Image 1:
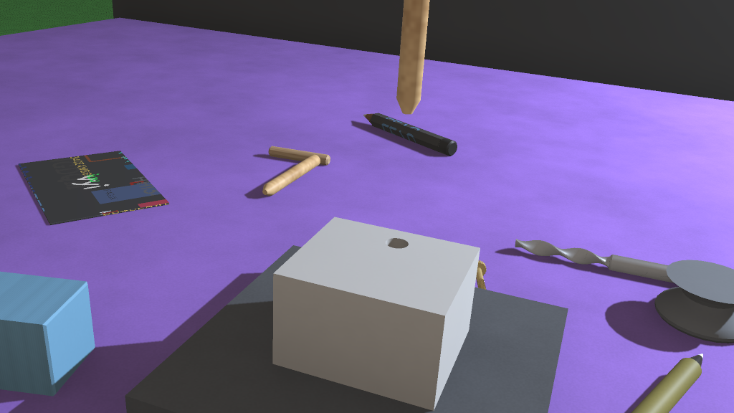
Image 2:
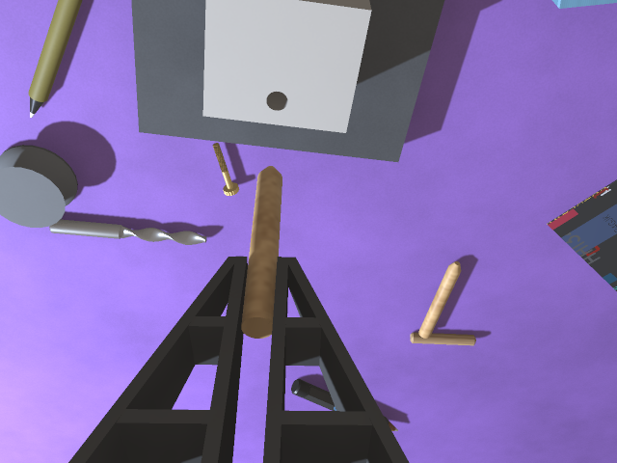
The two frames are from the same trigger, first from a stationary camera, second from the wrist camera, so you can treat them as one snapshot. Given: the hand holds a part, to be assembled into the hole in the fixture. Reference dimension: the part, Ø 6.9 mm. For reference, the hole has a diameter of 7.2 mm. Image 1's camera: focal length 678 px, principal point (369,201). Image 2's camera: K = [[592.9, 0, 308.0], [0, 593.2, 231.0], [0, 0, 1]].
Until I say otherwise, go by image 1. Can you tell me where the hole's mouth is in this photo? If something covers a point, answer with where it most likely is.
(397,243)

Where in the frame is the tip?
(407,113)

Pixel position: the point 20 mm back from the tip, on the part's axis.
(413,42)

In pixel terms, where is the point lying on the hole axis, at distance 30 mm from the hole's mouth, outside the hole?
(404,152)

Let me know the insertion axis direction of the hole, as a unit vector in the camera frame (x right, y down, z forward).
[-0.06, 0.92, 0.39]

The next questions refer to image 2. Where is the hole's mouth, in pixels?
(277,101)

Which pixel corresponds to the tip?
(270,170)

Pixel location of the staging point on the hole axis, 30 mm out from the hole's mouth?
(273,150)

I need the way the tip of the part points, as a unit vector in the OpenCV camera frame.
[0.00, -0.66, 0.75]

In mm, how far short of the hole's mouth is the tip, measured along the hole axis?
42 mm

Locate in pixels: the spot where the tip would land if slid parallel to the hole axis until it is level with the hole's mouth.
(276,96)

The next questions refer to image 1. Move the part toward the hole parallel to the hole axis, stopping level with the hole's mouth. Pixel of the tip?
(396,245)

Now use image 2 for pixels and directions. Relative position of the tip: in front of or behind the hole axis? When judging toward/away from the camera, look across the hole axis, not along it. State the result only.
In front

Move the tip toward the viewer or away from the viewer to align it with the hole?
Away

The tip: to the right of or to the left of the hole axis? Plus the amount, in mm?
0 mm

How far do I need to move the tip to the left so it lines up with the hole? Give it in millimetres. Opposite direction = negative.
0
